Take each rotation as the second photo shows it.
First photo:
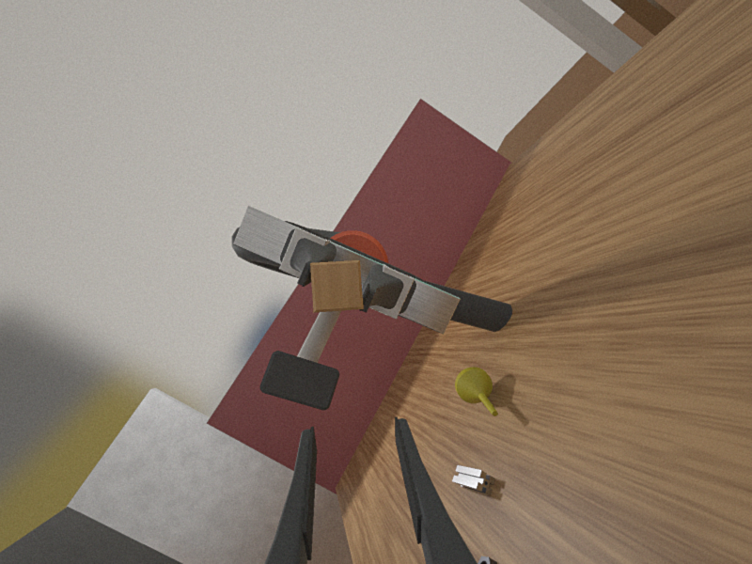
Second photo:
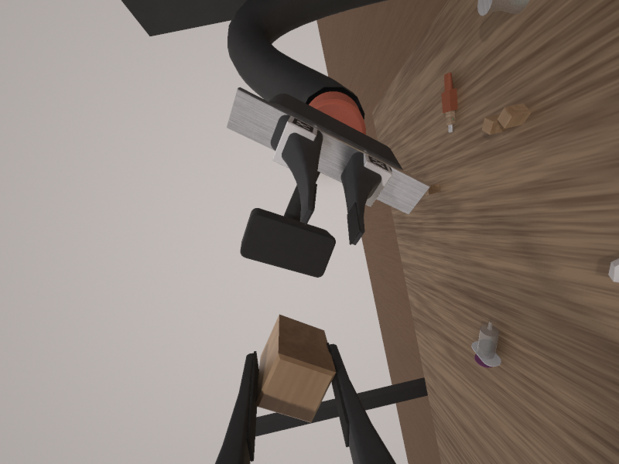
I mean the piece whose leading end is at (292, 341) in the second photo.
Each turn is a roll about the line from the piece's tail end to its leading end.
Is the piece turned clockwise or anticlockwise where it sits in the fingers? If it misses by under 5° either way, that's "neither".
Clockwise
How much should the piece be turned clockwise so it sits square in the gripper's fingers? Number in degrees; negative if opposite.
-27
